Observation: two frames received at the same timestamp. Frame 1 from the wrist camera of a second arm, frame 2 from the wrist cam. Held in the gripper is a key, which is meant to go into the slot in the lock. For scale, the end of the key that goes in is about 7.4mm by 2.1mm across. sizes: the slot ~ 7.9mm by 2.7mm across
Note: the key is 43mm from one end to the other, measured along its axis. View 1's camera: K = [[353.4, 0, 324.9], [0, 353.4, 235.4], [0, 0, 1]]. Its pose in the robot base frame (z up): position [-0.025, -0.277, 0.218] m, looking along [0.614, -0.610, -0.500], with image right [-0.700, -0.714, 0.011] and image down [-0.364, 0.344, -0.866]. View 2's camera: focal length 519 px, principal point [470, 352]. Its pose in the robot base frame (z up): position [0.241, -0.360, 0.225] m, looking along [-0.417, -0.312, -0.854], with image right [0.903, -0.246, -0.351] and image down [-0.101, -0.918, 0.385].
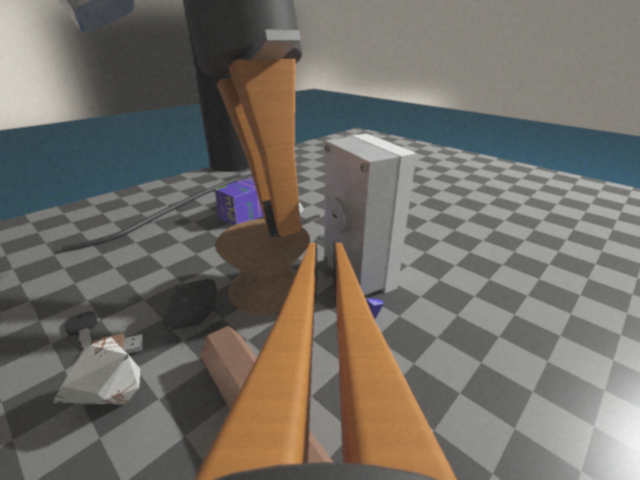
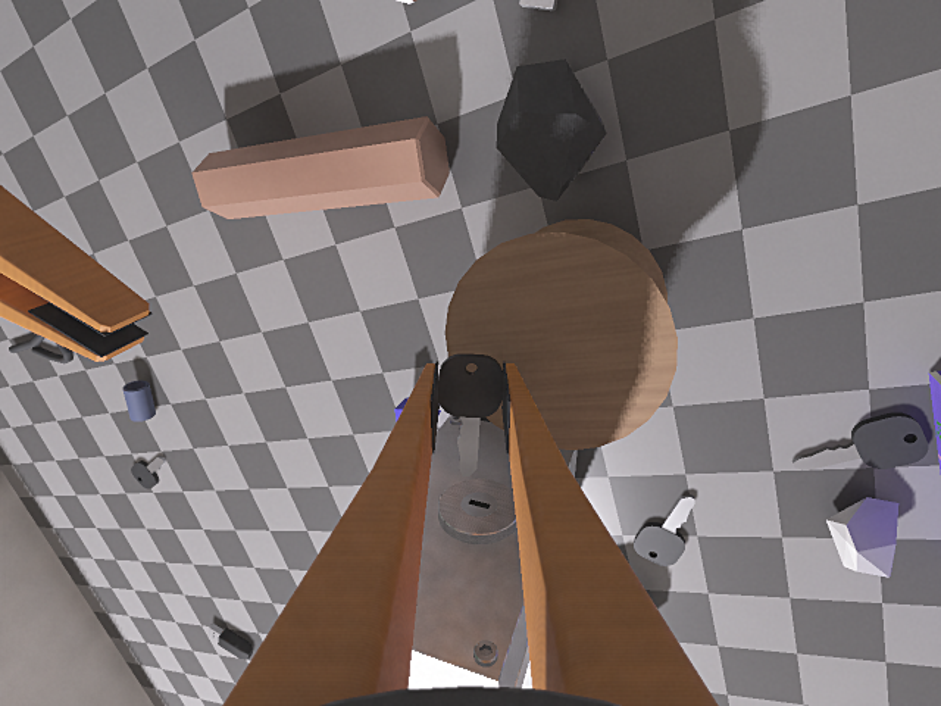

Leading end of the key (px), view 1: [319, 215]
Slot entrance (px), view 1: [334, 216]
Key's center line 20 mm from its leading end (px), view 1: [297, 224]
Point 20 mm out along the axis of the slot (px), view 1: [313, 221]
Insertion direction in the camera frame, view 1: [0.87, -0.24, 0.43]
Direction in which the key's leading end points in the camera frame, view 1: [0.87, -0.36, 0.35]
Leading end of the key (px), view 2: [465, 474]
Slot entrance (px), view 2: [479, 504]
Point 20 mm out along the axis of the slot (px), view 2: [479, 459]
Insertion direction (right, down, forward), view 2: [0.00, 0.91, 0.41]
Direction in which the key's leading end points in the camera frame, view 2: [-0.05, 0.96, 0.29]
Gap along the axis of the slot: 16.4 mm
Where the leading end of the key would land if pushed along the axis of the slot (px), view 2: [465, 512]
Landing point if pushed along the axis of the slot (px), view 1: [336, 211]

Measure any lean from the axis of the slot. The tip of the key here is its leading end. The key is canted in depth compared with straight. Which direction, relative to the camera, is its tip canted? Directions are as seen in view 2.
Toward the camera

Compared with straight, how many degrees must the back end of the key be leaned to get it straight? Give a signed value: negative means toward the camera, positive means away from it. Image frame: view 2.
-8°

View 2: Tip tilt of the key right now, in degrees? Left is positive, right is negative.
+3°

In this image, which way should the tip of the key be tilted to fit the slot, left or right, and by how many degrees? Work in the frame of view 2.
Right, 3 degrees

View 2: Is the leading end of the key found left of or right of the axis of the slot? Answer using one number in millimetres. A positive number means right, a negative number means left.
-4.8

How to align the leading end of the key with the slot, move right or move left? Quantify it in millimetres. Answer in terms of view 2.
Right, 4.8 mm

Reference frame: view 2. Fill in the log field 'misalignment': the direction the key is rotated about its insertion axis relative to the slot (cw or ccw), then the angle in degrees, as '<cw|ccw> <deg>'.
ccw 21

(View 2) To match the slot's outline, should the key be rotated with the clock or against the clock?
with

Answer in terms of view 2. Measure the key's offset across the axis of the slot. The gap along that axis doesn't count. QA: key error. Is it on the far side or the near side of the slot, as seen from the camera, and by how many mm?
Near side, 4.2 mm

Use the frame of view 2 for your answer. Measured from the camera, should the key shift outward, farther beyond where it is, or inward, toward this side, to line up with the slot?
Outward

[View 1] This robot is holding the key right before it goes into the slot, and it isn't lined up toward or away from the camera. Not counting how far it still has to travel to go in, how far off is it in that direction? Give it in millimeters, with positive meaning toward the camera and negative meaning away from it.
+5.5 mm

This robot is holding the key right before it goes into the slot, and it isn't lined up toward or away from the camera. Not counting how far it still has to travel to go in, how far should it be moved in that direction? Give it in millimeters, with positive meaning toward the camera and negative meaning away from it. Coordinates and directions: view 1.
-5.5 mm

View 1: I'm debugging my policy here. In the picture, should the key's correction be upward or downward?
Downward

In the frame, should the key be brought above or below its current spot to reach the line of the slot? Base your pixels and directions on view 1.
Below
